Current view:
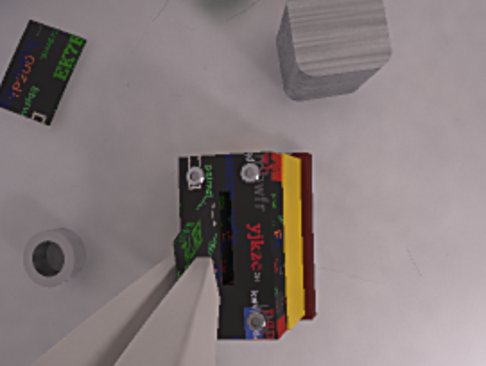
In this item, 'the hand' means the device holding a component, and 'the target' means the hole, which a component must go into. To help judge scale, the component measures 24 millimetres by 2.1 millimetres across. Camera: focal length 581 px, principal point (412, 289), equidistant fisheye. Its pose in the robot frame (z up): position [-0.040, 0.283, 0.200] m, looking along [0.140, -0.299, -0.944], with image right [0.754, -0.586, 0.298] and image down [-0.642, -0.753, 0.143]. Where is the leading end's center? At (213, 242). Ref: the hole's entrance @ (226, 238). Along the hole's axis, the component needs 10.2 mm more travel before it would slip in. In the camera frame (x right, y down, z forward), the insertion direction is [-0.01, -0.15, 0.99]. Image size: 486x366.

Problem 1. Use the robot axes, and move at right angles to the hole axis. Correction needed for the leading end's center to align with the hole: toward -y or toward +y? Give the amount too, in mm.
0 mm
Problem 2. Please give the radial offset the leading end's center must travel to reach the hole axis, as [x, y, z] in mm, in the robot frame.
[0.2, 0.2, 0.0]
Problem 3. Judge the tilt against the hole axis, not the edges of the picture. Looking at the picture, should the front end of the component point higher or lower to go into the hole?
lower
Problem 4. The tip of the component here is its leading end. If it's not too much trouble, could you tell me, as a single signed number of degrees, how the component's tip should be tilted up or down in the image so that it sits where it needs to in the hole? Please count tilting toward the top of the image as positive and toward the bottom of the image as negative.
-17°
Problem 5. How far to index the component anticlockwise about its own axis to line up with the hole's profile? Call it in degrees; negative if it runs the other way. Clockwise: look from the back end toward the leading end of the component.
+1
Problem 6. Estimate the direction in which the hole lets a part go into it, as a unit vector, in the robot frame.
[0.23, -0.18, -0.96]
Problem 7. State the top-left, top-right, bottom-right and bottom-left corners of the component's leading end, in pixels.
(205, 196), (213, 196), (222, 285), (214, 286)
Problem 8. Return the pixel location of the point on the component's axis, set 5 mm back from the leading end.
(209, 249)
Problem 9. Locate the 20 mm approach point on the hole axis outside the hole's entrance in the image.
(200, 244)
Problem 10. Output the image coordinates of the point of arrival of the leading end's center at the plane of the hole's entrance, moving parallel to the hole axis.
(226, 239)
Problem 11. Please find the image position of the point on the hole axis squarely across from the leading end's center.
(213, 241)
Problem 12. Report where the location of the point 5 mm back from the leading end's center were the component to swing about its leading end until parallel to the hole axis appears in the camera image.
(206, 243)
